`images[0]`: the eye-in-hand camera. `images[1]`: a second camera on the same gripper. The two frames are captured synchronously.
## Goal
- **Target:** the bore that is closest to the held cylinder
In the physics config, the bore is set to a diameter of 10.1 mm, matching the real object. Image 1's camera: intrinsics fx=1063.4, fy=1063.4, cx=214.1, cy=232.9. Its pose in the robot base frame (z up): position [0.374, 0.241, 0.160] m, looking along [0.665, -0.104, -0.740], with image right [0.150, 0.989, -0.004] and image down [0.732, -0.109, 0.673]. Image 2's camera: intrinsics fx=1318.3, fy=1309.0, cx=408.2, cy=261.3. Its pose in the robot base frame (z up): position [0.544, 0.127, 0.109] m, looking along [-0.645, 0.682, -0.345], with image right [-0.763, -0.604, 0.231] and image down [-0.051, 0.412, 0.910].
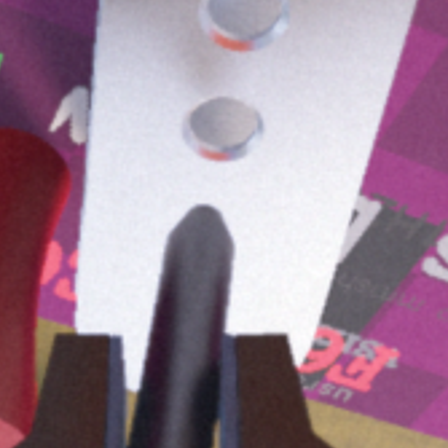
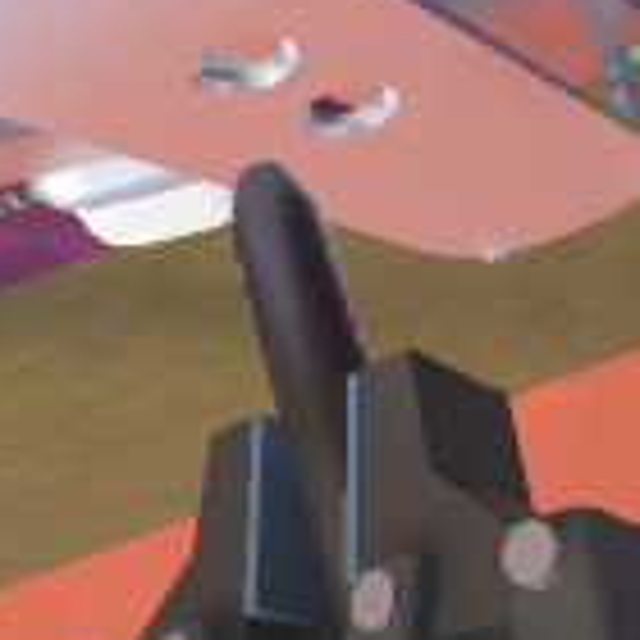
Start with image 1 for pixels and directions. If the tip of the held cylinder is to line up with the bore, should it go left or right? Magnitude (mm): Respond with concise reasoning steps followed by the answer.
Leading end at [204, 218], bore at [222, 129]
Gap along the axis ≈ 15.6 mm
Pushed straight in, it lands at [206, 148]
Its miss has a component of 16.5 px left
Scale that way ≈ 6.78 px/mm
Offset = 16.5 / 6.78 = 2.4 mm
Answer: right, 2.4 mm
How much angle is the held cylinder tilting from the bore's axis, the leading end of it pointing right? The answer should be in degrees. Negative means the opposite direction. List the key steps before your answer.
Leading end at [204, 218]
30 mm back along its center line: [179, 388]
If it were straight, that would be at [202, 388]
The difference has a component of 22.9 px left
At about 8.55 px/mm, that's 22.9 / 8.55 = 2.7 mm
Its back end leans asin(2.7 / 30) = 5° that way, so its leading end points right
Answer: 5
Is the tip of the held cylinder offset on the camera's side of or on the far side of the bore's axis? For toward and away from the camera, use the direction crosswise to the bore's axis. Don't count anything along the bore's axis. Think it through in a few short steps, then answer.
Image 1: leading end at [204, 218], bore at [222, 129]
Image 2: leading end at [261, 175], bore at [243, 64]
Let g be the gap along the axis, d the offset away from image 1's camera, and s the offset to the right in image 1
s ≈ -2.4 mm
In image 1 it looks 12.1 mm out along the axis: 0.6 g + 0.8 d + 0.01 s = 12.1
In image 2 it looks 11.4 mm out along the axis: 0.87 g - 0.37 d + 0.34 s = 11.4
Solving: g = 15.5 mm, d = 3.5 mm
Answer: far side
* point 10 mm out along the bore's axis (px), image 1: [222, 172]
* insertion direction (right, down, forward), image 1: [0.00, -0.67, 0.74]
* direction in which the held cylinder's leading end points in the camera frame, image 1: [0.09, -0.67, 0.73]
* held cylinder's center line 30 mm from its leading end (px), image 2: [340, 445]
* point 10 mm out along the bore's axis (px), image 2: [261, 144]
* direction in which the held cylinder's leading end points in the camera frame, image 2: [-0.29, -0.87, 0.40]
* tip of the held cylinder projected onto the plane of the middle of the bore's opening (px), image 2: [233, 46]
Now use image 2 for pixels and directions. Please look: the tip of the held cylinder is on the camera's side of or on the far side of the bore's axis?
camera's side
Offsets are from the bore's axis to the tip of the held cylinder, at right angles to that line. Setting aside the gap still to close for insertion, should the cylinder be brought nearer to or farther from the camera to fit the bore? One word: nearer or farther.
farther
